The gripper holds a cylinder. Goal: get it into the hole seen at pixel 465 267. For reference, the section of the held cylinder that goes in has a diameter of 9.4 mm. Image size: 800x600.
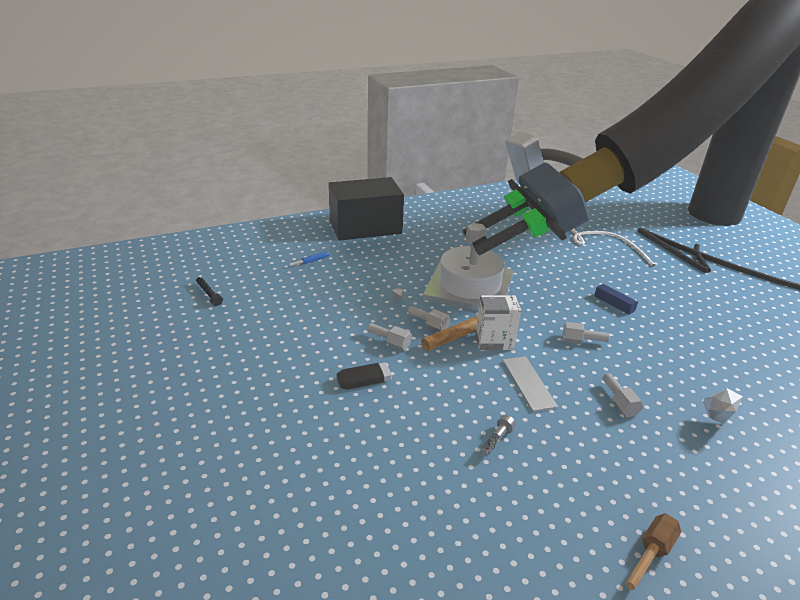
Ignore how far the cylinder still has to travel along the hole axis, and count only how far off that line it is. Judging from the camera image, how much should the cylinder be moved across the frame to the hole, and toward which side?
8 mm toward the left
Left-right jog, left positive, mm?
8 mm
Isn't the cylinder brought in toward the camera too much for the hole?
No
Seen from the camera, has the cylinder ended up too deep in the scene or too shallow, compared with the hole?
Too deep
